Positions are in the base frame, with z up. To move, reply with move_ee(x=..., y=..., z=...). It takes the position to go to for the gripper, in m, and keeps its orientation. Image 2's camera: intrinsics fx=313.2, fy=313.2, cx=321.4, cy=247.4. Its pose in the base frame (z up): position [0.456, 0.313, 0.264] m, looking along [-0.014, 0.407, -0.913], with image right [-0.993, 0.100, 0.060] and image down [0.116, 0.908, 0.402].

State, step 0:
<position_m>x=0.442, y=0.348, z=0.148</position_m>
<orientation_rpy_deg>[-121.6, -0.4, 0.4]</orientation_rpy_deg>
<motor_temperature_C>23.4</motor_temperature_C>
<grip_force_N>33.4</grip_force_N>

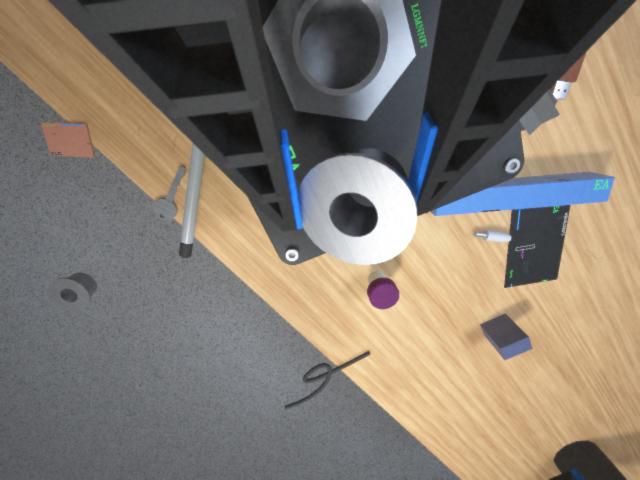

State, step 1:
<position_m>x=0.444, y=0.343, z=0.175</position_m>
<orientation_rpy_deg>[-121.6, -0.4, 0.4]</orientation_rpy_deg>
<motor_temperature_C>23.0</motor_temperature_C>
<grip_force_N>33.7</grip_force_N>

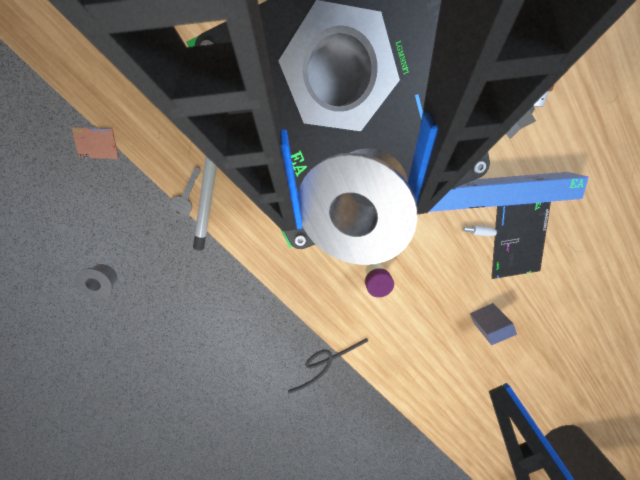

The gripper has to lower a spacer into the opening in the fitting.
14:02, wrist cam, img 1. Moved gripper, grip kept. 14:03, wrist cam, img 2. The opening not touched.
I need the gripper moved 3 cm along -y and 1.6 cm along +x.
move_ee(x=0.460, y=0.313, z=0.175)

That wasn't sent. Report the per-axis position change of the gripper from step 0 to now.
x=0.002, y=-0.005, z=0.027

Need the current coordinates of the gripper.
x=0.444, y=0.343, z=0.175
